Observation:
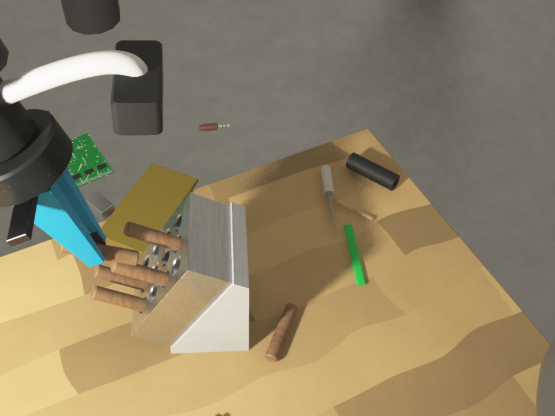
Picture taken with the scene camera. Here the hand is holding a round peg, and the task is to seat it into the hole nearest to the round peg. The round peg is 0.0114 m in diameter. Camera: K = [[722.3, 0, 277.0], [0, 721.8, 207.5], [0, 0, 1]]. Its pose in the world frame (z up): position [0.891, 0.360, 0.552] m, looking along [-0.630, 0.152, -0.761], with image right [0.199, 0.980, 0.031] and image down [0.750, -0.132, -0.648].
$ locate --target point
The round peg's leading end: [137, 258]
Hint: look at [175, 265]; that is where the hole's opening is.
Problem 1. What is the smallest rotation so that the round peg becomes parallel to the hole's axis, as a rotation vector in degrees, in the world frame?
[-9, 1, -1]

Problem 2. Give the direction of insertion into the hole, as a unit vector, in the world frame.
[0.12, 0.86, -0.50]

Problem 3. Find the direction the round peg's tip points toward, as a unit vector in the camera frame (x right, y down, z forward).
[0.92, 0.20, 0.34]

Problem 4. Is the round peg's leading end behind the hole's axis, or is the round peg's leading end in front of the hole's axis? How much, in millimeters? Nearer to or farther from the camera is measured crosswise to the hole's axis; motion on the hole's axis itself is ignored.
Hard to tell from this view: probably between 7 mm in front and 3 mm behind. I'd look again from closer, or from another side.

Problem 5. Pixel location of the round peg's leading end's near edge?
[138, 258]

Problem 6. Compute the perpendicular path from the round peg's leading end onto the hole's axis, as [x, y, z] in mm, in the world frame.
[-3.4, 0.8, 0.6]

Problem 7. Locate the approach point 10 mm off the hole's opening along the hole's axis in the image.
[164, 261]

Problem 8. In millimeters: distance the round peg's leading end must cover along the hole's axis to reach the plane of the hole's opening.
31 mm

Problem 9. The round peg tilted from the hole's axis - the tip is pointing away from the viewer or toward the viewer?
toward

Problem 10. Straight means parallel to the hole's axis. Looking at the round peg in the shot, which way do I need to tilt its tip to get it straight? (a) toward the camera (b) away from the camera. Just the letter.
b

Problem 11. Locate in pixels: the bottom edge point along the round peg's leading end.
[136, 264]

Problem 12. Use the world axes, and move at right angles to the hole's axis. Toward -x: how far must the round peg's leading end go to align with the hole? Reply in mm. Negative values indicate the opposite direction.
+3

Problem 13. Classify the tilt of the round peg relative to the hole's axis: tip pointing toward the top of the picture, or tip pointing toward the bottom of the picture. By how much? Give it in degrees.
up, 6°

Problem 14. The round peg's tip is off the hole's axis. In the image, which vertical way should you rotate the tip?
Down

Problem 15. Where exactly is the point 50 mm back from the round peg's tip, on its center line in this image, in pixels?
[69, 246]

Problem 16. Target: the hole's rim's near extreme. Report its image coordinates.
[178, 266]

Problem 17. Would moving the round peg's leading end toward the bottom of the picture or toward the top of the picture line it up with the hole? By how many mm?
up, 3 mm

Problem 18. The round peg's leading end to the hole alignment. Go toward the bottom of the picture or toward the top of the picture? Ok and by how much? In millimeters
up, 3 mm

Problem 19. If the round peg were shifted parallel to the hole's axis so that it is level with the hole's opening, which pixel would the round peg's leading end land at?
[175, 269]

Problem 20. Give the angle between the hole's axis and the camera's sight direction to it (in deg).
70°
